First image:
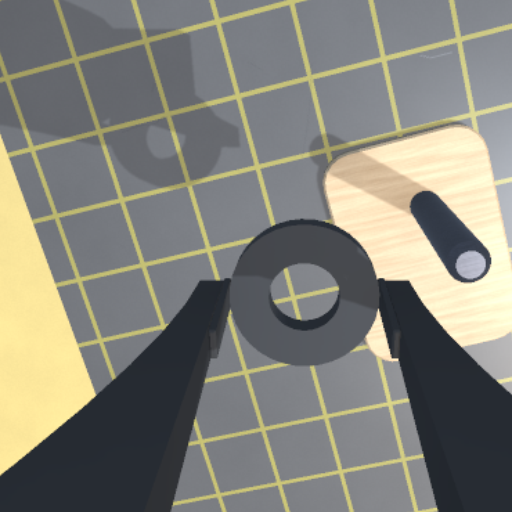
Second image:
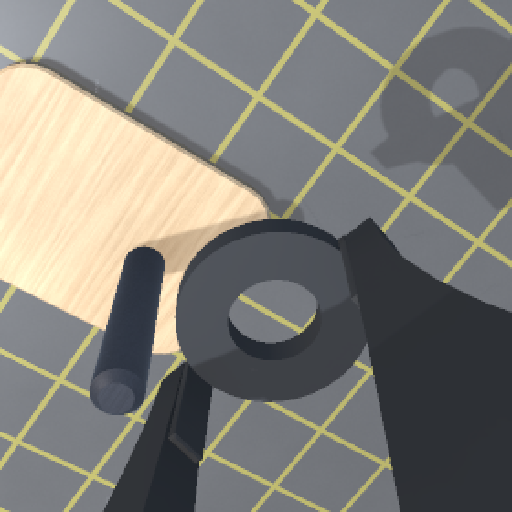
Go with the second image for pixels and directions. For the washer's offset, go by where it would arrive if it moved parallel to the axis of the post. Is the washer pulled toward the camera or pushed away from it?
pulled
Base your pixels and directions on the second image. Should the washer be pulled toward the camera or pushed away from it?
pushed
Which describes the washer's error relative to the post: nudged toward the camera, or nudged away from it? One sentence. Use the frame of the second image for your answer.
It's nudged toward the camera.
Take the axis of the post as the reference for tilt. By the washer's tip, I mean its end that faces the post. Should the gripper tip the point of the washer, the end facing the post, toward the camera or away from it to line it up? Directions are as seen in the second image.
Away from it
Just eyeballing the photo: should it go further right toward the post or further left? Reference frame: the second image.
It should go further left.
